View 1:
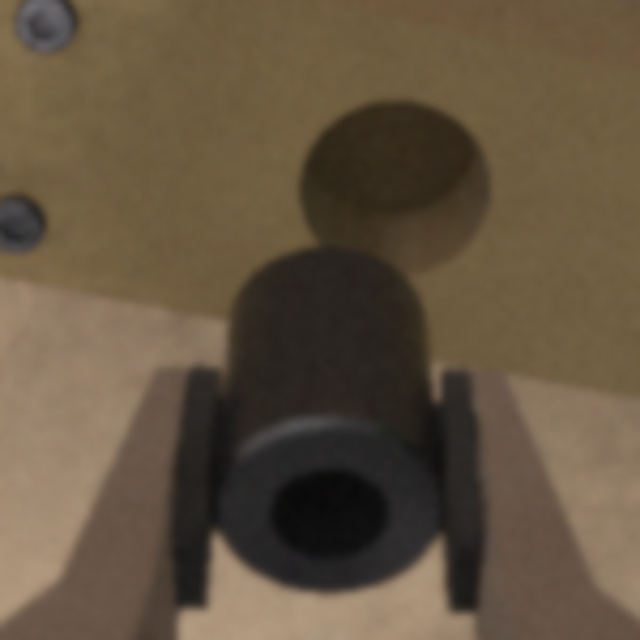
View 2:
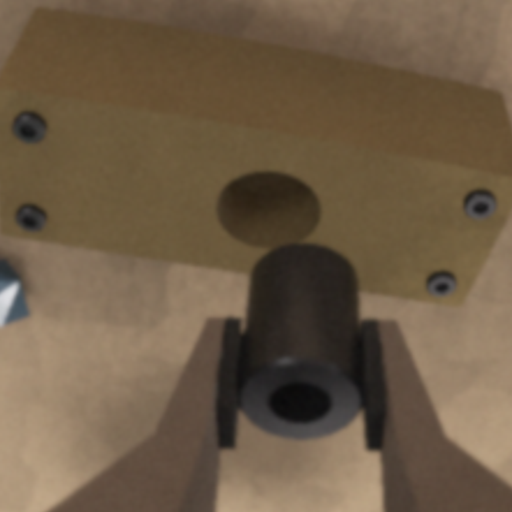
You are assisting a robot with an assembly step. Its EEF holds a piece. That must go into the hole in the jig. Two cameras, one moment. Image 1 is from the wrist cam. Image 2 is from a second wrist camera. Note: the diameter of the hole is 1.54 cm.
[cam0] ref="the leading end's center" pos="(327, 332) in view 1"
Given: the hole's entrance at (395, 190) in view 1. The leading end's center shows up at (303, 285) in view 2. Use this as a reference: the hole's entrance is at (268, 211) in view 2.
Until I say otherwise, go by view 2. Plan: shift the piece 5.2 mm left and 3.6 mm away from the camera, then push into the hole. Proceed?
Not yet. Swing the piece's rear end 5.6° away from the camera, pivoting on its leading end. Then make that move, and push it straight in.
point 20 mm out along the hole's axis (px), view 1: (406, 305)
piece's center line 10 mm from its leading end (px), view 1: (328, 417)
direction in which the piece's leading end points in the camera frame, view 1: [-0.01, -0.53, 0.85]
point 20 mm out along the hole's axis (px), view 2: (261, 315)
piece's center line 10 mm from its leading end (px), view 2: (302, 341)
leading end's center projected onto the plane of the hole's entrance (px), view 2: (305, 194)
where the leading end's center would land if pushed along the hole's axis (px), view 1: (327, 228)
